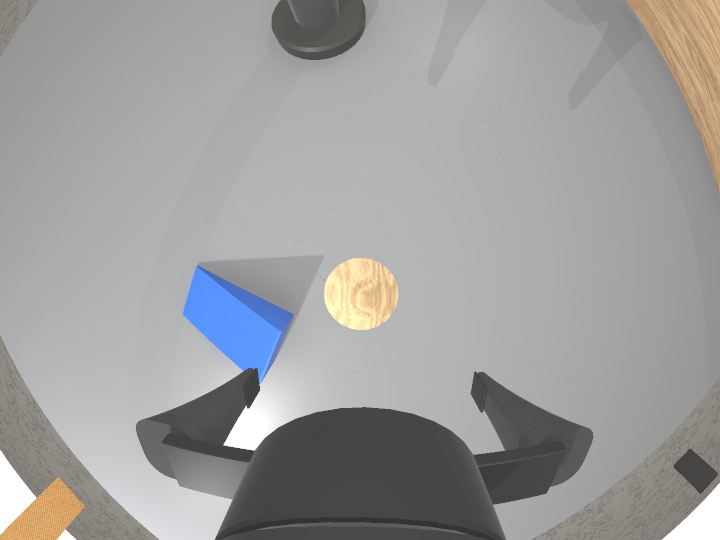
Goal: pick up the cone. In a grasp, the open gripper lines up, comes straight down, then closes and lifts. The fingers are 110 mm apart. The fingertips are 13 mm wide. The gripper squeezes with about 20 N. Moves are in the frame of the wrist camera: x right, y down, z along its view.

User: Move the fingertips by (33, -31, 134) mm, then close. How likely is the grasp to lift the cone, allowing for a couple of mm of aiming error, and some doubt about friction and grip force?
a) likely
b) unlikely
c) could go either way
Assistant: b
